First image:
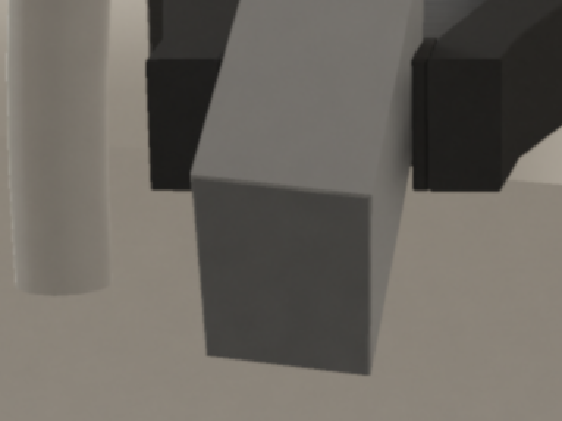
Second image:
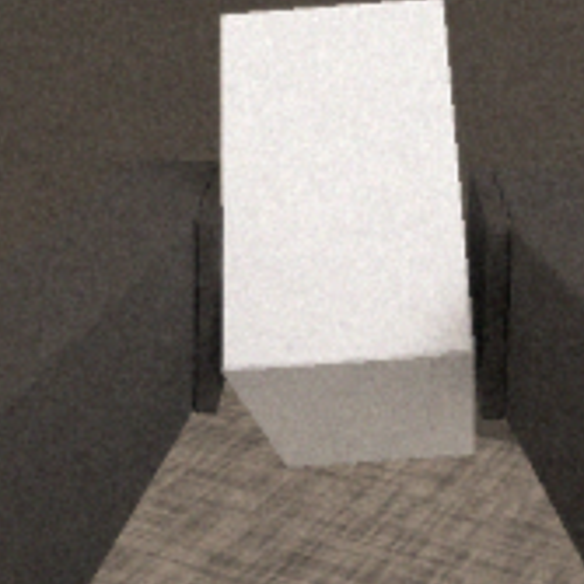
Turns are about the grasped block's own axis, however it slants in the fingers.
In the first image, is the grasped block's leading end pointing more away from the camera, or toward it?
Toward

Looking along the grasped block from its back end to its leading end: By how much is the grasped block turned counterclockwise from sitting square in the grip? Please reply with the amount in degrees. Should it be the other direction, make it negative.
4.1

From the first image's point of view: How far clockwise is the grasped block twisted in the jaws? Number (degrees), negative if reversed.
4.1

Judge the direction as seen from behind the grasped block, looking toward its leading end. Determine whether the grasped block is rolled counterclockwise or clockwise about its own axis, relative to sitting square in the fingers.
Counterclockwise
